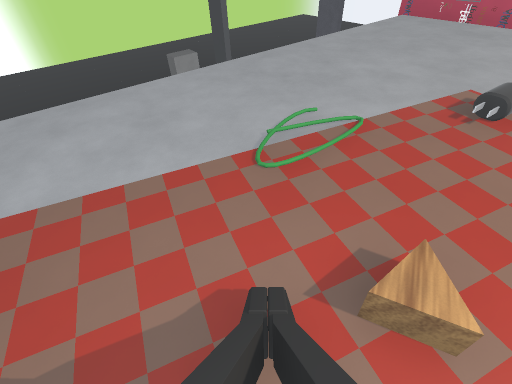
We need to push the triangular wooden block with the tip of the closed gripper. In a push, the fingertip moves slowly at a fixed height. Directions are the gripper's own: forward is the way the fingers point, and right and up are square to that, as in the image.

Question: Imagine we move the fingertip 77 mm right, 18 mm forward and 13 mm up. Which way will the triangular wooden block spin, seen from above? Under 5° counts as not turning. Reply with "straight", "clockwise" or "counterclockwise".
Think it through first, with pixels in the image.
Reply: The push goes from (267, 307) to (408, 267).
In the image, it goes mostly right.
The center of mass is at (414, 297). Projected to the push's height, it's at (411, 300).
The push's line passes above the center of mass.
Pushing right, above the center of mass, turns it clockwise.
Answer: clockwise
